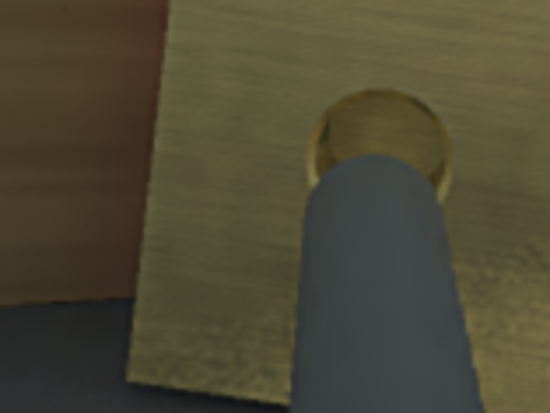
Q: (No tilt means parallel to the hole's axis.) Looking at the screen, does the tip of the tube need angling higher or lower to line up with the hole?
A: Lower

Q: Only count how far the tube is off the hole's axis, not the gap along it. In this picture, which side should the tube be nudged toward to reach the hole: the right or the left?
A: It should be nudged toward the left.

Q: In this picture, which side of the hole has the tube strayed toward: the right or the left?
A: It has strayed toward the right.

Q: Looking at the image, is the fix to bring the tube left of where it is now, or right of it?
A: The fix is to bring it left.

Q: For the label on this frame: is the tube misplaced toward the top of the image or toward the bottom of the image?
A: Top

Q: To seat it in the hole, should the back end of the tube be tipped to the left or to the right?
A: left

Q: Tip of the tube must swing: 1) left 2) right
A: 2

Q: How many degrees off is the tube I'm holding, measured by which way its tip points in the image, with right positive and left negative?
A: -4°
